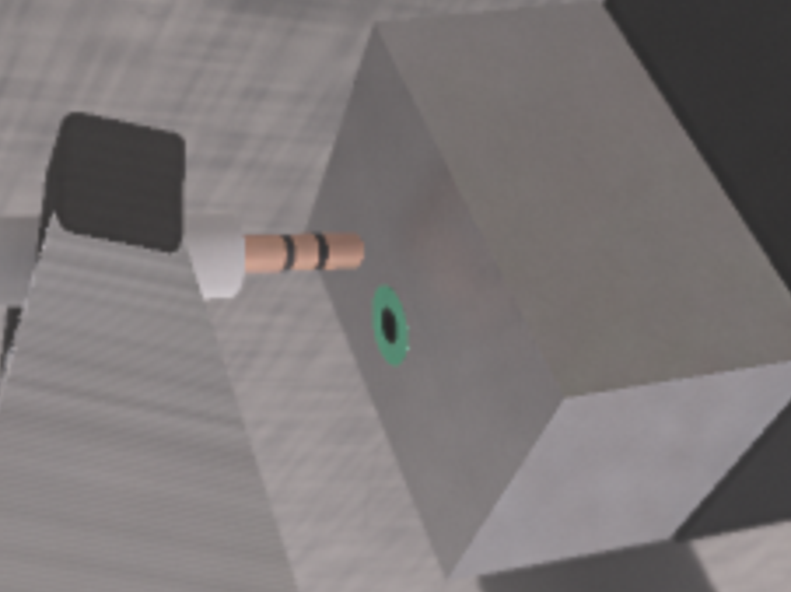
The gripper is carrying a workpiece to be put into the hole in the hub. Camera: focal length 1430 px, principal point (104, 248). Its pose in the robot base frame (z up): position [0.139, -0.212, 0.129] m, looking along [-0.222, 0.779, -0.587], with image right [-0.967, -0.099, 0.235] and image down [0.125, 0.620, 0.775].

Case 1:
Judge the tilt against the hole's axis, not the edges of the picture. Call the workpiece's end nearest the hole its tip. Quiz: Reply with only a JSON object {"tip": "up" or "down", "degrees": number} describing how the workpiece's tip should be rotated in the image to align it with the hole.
{"tip": "up", "degrees": 5}
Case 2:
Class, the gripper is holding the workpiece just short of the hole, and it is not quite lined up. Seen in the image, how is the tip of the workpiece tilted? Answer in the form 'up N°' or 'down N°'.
down 5°
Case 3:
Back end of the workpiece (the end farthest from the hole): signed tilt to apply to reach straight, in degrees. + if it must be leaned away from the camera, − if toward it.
7°
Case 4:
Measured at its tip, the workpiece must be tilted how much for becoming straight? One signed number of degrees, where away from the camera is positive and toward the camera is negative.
-7°
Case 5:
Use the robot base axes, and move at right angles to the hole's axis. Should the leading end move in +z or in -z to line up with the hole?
+z
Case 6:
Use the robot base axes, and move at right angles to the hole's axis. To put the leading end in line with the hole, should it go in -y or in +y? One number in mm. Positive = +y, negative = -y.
7.0
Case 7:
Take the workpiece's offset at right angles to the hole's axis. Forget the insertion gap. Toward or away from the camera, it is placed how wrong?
Too much toward the camera
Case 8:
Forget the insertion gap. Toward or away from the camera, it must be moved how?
Away from the camera
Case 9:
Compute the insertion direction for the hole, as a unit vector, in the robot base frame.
[-1.00, 0.00, 0.00]
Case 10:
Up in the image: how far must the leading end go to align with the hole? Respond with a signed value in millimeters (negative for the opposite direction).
-7.8
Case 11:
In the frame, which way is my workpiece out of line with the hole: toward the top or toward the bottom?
top
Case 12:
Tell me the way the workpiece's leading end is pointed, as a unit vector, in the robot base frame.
[-0.99, 0.14, 0.01]
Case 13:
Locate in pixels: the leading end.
(358, 250)
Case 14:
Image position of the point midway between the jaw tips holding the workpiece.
(91, 219)
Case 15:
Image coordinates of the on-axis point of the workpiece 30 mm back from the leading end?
(66, 259)
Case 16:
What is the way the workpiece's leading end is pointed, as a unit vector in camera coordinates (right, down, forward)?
[0.94, -0.03, 0.33]
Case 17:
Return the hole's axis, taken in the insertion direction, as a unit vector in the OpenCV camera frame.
[0.97, -0.12, 0.22]
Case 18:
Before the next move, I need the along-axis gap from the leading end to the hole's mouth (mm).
3.4 mm
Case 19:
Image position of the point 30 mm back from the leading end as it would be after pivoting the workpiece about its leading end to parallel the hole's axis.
(60, 290)
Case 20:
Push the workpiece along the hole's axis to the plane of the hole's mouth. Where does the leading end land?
(390, 245)
